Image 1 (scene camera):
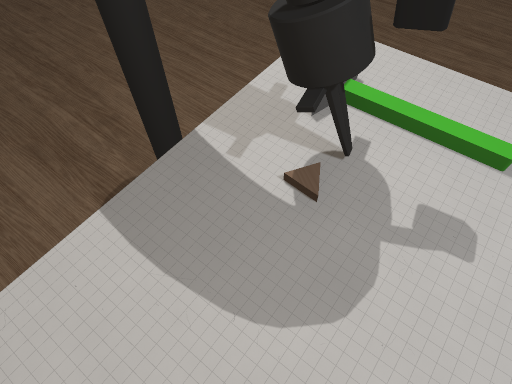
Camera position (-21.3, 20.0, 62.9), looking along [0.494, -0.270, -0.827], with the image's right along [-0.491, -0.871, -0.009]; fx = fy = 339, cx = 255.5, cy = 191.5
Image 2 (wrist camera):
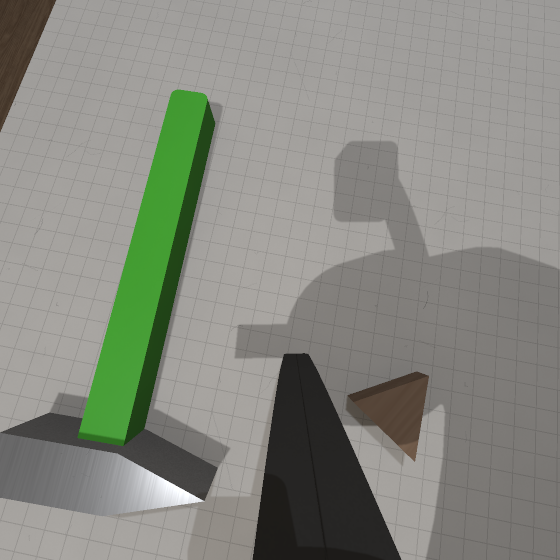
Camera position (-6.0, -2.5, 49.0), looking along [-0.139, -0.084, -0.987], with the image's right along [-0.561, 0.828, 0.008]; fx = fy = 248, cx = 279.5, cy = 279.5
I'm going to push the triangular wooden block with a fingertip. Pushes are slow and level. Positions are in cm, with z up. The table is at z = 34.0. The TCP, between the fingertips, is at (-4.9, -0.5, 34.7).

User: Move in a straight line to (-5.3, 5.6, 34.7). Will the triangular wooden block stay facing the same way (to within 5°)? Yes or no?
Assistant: No

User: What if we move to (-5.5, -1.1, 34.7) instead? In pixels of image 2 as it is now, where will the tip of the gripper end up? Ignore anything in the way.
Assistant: (293, 341)

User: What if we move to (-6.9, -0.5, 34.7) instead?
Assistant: (314, 327)

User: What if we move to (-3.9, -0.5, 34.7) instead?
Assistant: (285, 372)

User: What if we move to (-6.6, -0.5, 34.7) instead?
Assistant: (312, 330)

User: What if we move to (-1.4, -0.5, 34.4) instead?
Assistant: (260, 410)
